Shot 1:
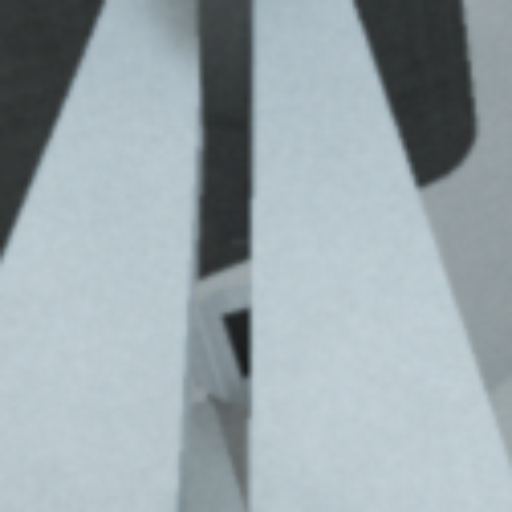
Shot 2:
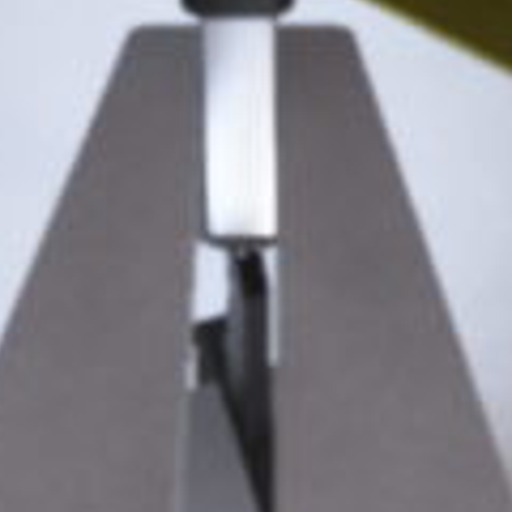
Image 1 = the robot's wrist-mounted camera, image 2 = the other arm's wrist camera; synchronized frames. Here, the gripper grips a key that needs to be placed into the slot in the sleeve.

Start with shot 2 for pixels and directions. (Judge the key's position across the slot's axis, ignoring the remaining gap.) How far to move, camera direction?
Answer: 3 mm toward the camera.
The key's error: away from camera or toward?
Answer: Away from the camera.
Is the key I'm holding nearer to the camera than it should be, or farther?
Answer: It's farther than it should be.
